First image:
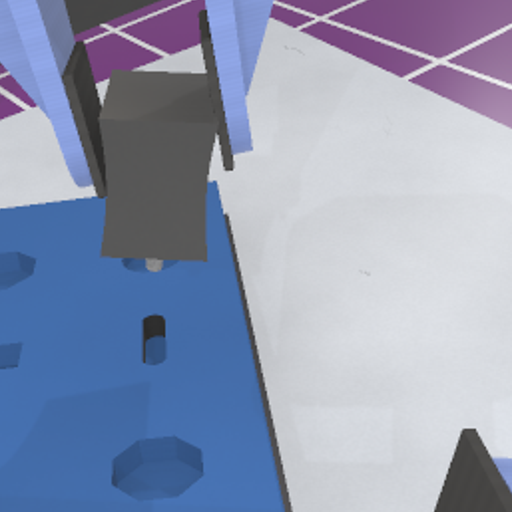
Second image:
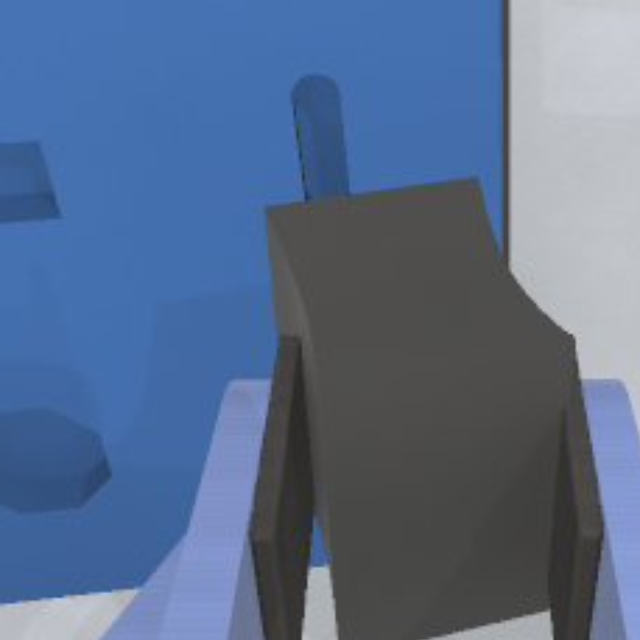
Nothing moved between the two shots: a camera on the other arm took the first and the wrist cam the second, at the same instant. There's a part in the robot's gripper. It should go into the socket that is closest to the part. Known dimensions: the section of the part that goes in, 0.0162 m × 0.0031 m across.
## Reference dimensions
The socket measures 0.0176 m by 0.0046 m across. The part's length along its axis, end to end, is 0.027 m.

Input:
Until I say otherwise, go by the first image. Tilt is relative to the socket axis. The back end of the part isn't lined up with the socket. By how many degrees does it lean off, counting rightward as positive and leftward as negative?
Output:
+9°

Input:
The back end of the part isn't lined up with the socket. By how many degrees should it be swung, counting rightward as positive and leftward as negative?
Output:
-9°

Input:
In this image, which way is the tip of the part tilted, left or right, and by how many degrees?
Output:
Left, 9 degrees

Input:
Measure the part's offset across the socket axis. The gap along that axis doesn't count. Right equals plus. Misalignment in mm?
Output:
2 mm

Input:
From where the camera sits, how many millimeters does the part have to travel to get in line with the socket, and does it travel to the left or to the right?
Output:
2 mm, to the left

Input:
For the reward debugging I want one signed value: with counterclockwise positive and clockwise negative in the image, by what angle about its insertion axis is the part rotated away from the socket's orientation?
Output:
-2°

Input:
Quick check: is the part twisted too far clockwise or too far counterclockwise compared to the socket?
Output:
clockwise

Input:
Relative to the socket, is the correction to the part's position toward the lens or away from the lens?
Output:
Away from the lens
